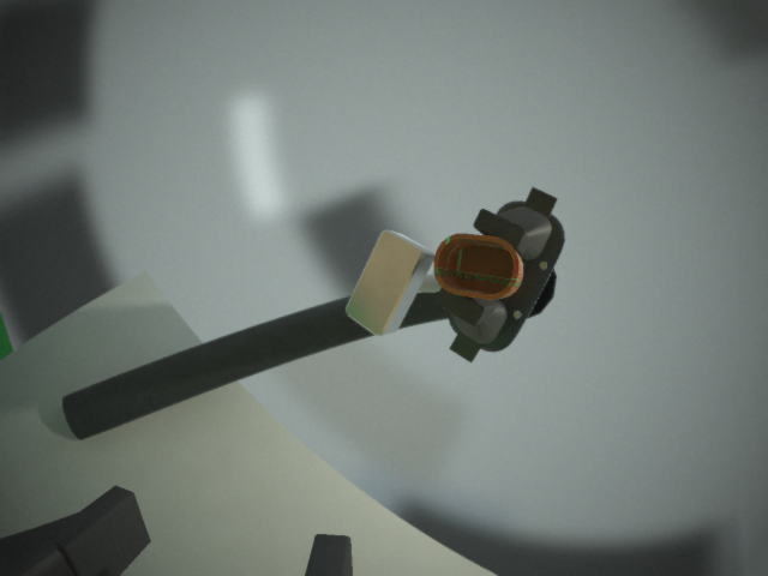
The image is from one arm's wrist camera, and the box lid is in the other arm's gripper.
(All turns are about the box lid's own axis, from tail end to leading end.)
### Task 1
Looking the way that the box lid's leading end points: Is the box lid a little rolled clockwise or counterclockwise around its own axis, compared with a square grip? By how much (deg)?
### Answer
20 degrees clockwise
